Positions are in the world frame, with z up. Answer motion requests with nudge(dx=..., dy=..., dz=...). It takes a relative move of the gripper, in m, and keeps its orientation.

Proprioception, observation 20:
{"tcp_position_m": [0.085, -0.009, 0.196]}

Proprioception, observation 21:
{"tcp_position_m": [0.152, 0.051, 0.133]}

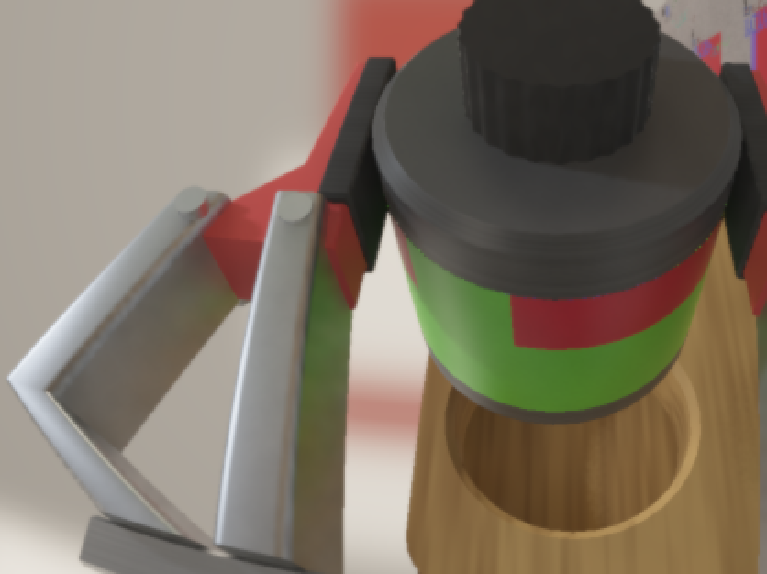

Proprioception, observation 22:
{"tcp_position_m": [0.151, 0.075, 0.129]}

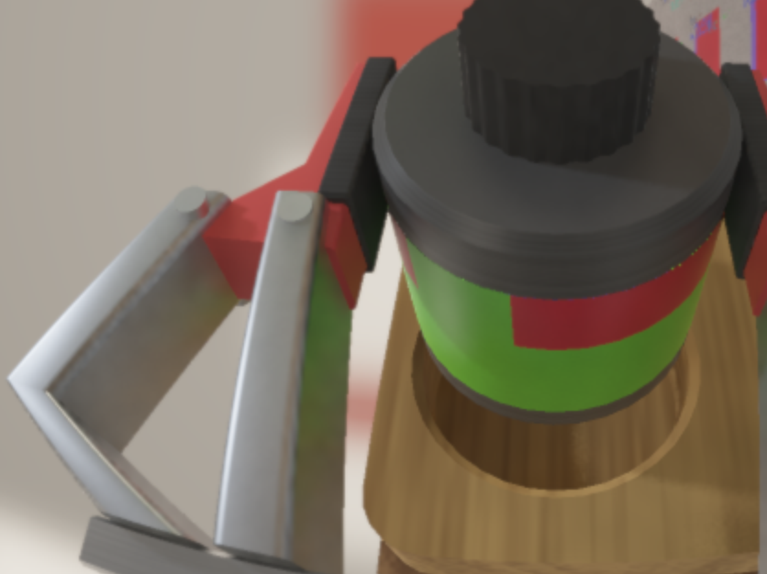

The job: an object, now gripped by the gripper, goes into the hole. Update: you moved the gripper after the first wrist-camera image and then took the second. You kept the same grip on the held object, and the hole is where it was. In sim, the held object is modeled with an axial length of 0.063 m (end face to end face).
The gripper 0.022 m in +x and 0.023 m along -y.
nudge(dx=0.022, dy=-0.023, dz=0.000)
